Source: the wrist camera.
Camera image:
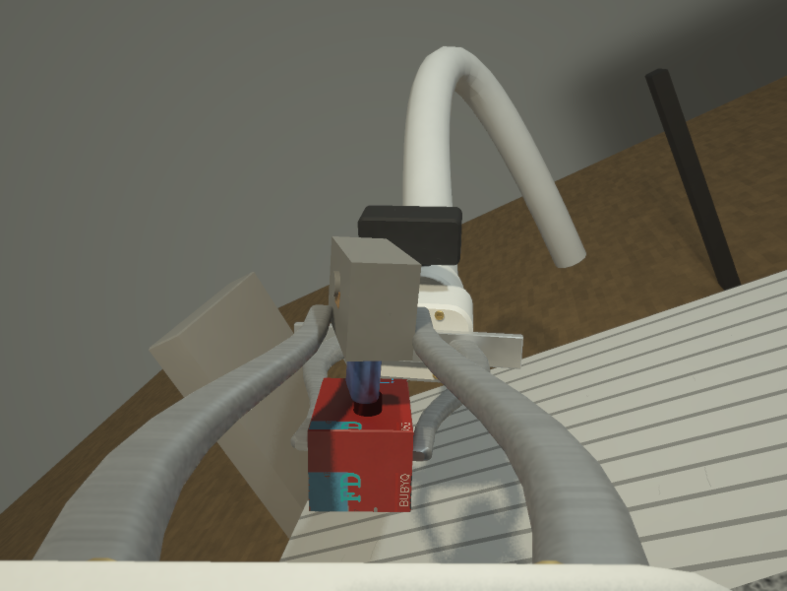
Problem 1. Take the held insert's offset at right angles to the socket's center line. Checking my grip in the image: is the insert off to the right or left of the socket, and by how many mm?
Left, 2 mm

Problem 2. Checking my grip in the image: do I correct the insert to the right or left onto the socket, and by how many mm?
Right, 2 mm

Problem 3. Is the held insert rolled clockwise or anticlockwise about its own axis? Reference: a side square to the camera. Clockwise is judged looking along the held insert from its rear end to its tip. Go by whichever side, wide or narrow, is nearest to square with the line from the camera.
anticlockwise

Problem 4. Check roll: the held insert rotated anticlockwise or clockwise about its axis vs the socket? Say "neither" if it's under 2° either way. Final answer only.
anticlockwise

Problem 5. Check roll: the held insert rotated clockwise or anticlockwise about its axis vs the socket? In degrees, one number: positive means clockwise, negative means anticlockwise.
-13

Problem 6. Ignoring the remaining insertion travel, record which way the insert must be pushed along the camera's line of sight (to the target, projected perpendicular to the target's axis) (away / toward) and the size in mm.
Toward, 2 mm

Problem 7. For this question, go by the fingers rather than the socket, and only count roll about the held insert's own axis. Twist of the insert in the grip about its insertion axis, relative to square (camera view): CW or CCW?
CCW

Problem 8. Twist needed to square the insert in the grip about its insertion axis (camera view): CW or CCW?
CW

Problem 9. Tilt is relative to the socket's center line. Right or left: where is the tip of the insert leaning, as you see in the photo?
left

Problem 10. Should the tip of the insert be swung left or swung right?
It should be swung right.
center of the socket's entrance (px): [368, 402]
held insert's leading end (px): [361, 390]
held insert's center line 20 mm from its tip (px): [366, 327]
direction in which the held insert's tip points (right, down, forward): [-0.08, 0.97, 0.25]
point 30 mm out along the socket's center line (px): [369, 305]
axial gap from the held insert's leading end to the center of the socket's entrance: 3 mm
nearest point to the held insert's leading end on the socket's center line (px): [368, 392]
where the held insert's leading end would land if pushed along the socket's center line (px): [361, 399]
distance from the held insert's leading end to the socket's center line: 3 mm
